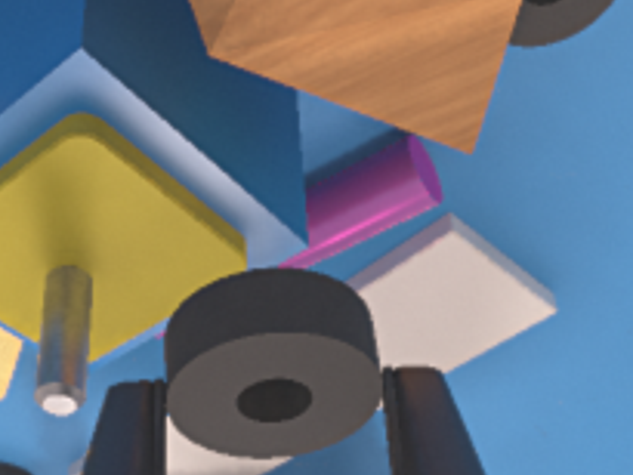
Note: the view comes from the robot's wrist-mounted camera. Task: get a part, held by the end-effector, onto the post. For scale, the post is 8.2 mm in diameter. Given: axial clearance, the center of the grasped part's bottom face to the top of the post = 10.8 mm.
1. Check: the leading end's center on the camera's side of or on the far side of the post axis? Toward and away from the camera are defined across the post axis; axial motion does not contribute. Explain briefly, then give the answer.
Leading end at (268, 336), post at (59, 405)
Gap along the axis ≈ 10.8 mm
Pushed straight on, it lands at (265, 272)
Its miss has a component of 137.8 px towards the camera
Scale that way ≈ 4.25 px/mm
Offset = 137.8 / 4.25 = 32.4 mm
Answer: Camera's side
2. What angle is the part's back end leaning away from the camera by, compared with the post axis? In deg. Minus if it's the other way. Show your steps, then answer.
If it were straight, the part would be seen about 52° from end-on
It's seen about 52° from end-on
Its back end leans 52 - 52 = 0°
Answer: 0
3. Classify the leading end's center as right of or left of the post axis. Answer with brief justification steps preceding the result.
Leading end at (268, 336), post at (59, 405)
Gap along the axis ≈ 10.8 mm
Pushed straight on, it lands at (265, 272)
Its miss has a component of 201.1 px right
Scale that way ≈ 6.89 px/mm
Offset = 201.1 / 6.89 = 29.2 mm
Answer: Right
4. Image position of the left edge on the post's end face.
(42, 404)
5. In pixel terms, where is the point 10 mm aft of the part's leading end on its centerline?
(274, 400)
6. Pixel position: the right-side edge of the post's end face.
(76, 405)
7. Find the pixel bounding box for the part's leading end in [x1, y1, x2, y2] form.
[164, 265, 372, 397]
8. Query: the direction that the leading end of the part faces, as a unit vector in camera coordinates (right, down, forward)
[-0.05, -0.85, 0.52]
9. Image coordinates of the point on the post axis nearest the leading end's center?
(54, 463)
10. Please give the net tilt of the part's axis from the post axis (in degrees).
2
